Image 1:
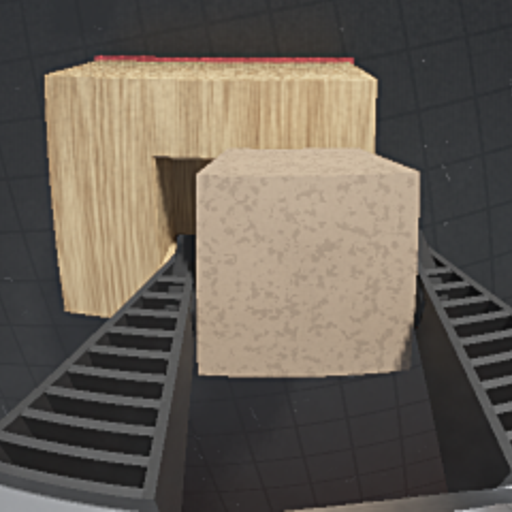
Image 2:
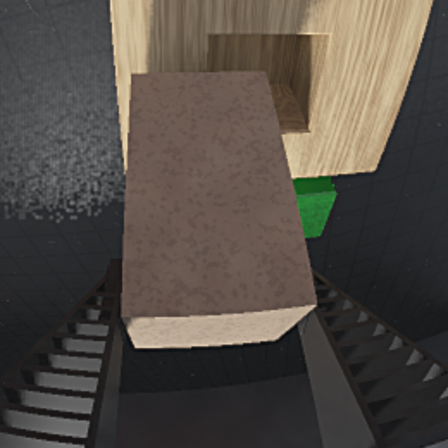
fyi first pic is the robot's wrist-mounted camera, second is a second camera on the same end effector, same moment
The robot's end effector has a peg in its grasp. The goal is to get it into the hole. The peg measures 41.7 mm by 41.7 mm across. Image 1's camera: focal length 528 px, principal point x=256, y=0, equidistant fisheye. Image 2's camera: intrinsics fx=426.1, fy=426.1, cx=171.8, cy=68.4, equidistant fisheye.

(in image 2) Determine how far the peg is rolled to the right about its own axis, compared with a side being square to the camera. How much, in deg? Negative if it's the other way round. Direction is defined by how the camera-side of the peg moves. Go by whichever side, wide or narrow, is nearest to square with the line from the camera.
+6
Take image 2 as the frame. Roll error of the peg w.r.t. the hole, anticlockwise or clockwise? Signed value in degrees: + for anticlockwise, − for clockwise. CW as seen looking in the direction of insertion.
0
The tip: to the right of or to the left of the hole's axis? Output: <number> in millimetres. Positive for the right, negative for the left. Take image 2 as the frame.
-25.3
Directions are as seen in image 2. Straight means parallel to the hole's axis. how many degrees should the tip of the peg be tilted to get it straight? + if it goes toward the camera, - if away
-10°
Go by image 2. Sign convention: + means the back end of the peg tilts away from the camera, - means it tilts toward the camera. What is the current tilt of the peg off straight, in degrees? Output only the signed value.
+10
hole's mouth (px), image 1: x=218, y=219
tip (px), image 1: x=292, y=212
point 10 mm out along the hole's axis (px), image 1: x=215, y=230
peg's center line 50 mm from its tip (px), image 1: x=301, y=252
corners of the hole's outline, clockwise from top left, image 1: x=154, y=158, x=281, y=161, x=279, y=273, x=160, y=269
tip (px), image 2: x=196, y=116
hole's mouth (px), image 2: x=264, y=88
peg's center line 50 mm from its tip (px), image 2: x=207, y=254
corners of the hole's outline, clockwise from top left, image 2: x=208, y=36, x=330, y=36, x=308, y=130, x=203, y=135
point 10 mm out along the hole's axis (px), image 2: x=270, y=105
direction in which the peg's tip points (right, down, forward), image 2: [-0.03, -0.69, 0.73]
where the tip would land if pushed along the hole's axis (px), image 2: x=194, y=103
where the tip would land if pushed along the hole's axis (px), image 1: x=291, y=204
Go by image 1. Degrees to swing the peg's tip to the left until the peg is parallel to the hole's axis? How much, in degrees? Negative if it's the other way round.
+1
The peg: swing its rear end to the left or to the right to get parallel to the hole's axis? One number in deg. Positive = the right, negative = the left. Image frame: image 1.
+1
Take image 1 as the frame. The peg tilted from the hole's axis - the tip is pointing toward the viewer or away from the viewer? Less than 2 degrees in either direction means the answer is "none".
away
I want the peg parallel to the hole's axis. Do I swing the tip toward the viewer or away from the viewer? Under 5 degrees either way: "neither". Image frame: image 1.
toward
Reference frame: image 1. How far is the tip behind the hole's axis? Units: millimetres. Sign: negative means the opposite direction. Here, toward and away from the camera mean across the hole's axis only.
-7.6
